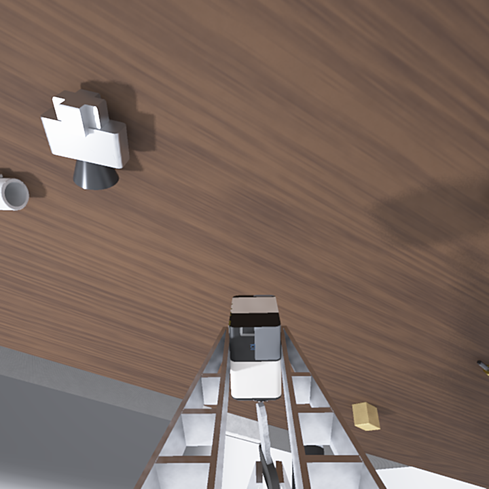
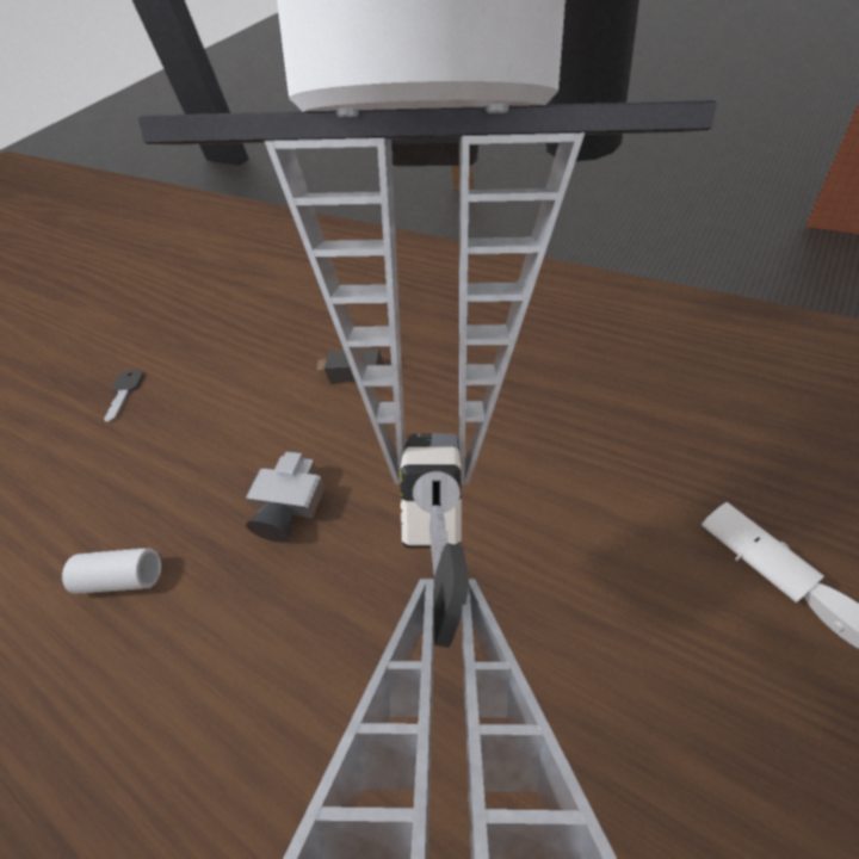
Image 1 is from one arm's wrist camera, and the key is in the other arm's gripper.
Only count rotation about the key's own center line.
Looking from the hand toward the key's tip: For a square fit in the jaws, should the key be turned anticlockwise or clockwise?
Anticlockwise
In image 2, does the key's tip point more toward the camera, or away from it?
Away
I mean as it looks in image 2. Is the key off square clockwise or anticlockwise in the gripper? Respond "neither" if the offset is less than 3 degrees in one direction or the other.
Clockwise
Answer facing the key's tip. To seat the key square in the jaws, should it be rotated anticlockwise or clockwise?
Clockwise
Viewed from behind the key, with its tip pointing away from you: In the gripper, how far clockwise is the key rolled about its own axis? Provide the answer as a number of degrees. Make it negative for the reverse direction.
16
